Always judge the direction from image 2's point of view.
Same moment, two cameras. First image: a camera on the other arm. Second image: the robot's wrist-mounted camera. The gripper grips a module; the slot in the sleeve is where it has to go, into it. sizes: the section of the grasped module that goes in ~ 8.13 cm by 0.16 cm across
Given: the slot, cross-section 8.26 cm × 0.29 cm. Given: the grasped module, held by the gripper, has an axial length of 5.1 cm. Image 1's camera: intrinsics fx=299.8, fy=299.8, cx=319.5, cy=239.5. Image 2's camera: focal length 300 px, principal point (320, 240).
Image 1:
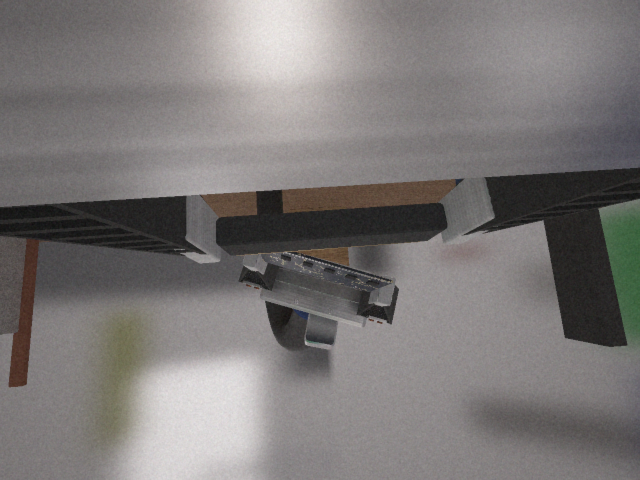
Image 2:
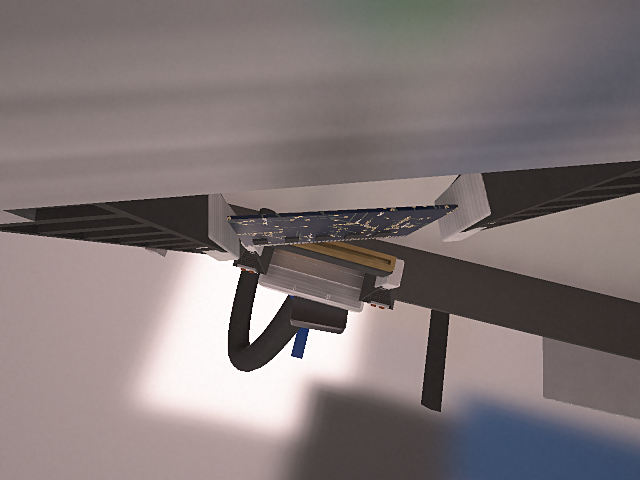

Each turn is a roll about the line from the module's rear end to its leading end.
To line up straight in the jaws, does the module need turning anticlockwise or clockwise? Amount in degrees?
0.2° anticlockwise
